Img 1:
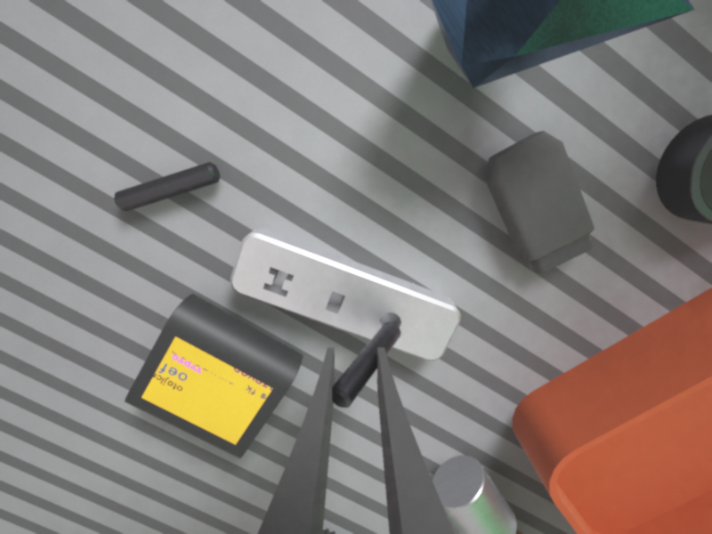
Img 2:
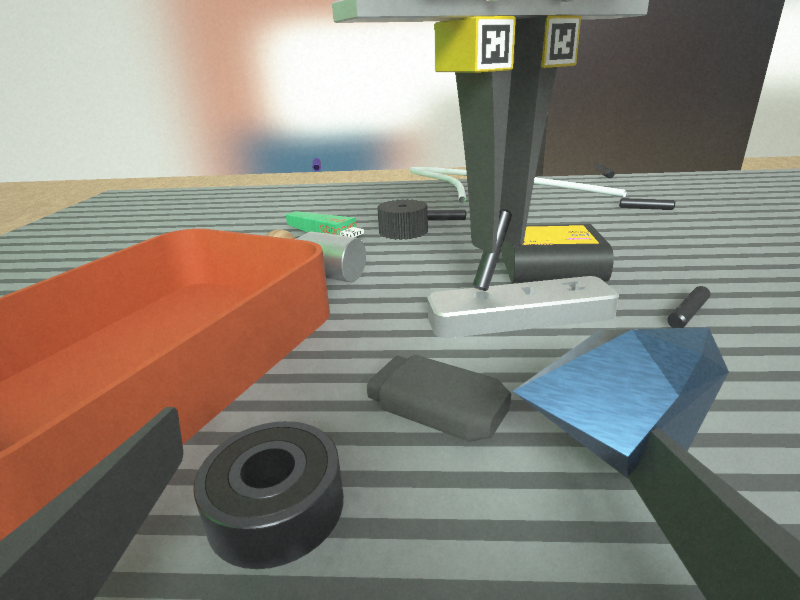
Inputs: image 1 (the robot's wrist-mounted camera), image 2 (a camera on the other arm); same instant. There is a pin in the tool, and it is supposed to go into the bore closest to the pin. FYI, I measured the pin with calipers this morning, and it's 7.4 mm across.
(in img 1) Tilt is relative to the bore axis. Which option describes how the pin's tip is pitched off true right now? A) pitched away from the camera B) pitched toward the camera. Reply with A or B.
B
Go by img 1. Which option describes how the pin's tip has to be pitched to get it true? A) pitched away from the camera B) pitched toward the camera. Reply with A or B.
A
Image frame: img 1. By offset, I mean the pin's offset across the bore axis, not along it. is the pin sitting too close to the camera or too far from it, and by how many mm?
too far from the camera, 1.4 mm
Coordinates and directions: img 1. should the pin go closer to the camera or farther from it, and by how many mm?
closer to the camera, 1.4 mm
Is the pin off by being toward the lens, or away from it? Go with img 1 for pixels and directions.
Away from the lens, 1.4 mm.
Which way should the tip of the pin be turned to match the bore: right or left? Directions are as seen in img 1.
Left
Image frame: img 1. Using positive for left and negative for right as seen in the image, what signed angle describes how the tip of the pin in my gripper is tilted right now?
-32°
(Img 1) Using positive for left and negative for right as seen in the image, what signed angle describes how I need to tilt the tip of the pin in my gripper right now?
32°
